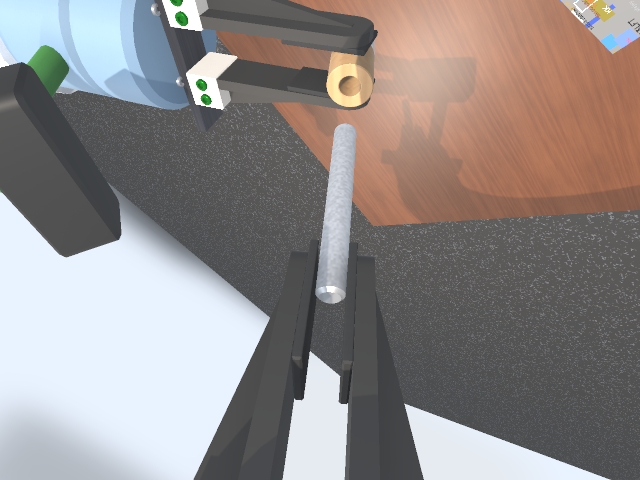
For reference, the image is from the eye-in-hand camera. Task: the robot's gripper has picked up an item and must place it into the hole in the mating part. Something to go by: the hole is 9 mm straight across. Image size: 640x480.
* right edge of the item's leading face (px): (353, 131)
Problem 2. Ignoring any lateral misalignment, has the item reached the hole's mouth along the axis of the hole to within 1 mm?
no
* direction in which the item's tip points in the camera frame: [0.08, -0.79, 0.61]
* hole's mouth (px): (349, 86)
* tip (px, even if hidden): (345, 131)
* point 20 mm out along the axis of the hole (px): (347, 115)
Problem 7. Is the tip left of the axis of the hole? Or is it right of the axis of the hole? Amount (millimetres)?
0.1 mm left
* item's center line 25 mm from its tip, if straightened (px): (341, 175)
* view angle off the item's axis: 37 degrees
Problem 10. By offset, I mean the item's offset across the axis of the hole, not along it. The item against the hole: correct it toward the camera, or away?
toward the camera
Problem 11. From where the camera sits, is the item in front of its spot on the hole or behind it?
behind
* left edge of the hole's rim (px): (338, 85)
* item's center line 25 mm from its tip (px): (341, 176)
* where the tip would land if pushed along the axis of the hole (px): (348, 95)
